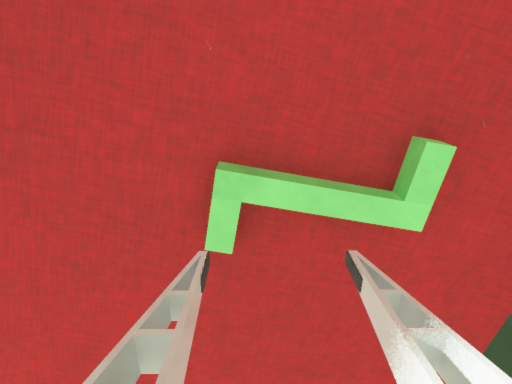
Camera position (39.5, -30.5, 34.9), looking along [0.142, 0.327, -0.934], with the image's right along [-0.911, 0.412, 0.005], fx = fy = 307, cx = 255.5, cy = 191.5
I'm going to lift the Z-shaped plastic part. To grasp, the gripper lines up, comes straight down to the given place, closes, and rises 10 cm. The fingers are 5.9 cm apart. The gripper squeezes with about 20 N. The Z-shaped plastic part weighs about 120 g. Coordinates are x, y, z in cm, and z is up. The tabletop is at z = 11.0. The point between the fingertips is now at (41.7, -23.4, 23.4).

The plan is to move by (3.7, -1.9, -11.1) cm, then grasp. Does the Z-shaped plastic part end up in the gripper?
No
